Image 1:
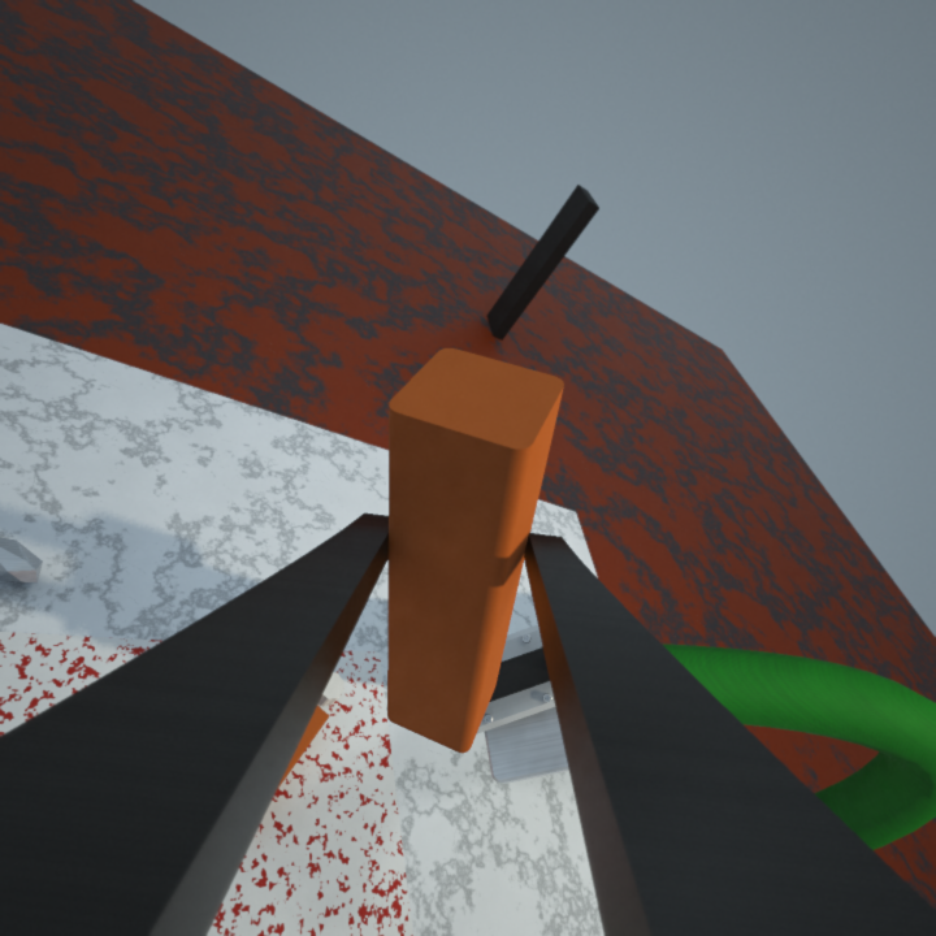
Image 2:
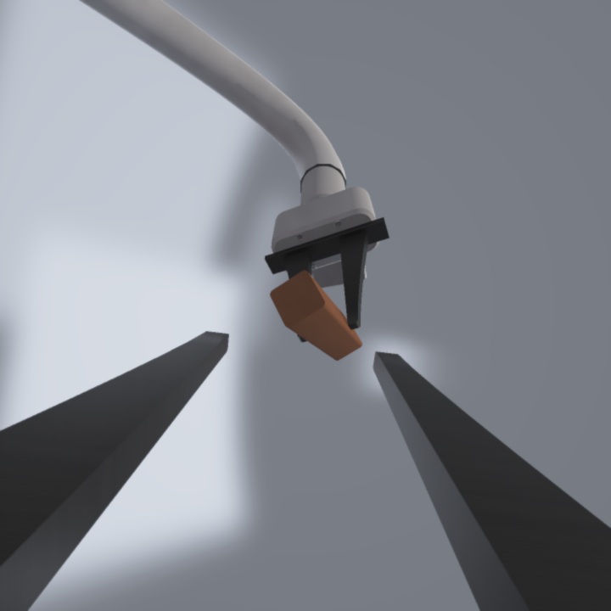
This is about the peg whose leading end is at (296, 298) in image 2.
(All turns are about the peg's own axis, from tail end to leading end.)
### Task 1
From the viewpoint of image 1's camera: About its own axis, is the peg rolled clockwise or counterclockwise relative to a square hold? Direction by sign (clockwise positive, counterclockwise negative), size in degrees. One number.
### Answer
17
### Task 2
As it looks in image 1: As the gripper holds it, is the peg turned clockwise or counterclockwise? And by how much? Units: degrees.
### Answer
17° clockwise
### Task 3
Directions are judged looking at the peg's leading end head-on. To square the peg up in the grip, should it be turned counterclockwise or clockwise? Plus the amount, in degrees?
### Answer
17° clockwise
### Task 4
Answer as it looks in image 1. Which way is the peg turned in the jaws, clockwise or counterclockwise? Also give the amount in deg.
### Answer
17° clockwise
